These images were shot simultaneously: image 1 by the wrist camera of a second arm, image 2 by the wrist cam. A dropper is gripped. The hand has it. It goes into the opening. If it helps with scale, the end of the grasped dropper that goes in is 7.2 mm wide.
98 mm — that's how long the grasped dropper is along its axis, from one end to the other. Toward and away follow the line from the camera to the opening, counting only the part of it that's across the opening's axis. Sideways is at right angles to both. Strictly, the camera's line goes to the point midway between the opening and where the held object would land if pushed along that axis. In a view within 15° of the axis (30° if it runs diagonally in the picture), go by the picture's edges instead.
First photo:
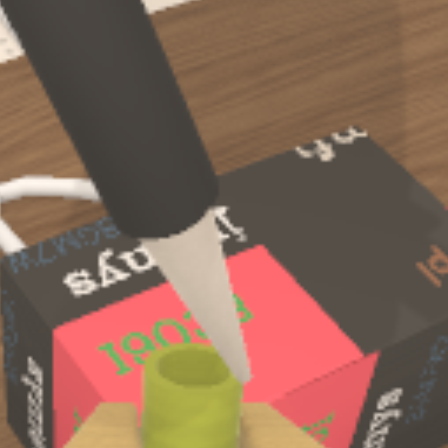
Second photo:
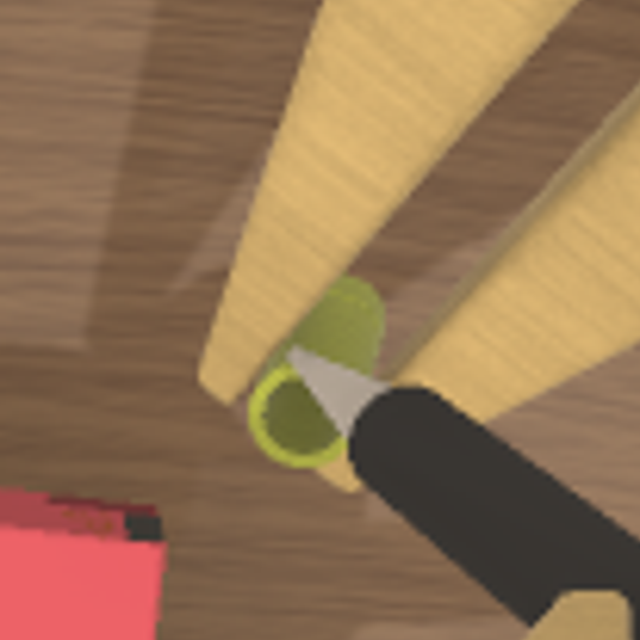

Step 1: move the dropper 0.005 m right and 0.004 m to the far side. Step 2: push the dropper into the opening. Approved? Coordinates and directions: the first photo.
Not yet. That move goes the wrong way. Swing the dropper's back end 20 deg right and 20 deg to the far side, pivoting on its tip. Shift the dropper 0.005 m left and 0.004 m to the far side. Then guide it straight in.
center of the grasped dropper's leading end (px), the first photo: [244, 377]
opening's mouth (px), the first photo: [194, 367]
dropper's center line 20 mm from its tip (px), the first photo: [180, 233]
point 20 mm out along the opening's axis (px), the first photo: [205, 184]
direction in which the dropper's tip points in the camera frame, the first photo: [0.38, 0.58, 0.72]
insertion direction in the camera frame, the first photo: [0.00, 0.83, 0.56]
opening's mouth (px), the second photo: [303, 416]
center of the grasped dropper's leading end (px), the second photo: [295, 355]
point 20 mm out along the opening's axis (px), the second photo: [276, 491]
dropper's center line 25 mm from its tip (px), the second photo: [406, 443]
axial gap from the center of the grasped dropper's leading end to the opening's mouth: 0.002 m
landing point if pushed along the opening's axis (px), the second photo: [297, 350]
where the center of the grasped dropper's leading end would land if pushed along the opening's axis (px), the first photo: [243, 392]
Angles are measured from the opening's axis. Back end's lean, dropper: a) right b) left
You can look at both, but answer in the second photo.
a
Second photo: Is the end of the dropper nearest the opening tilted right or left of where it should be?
left
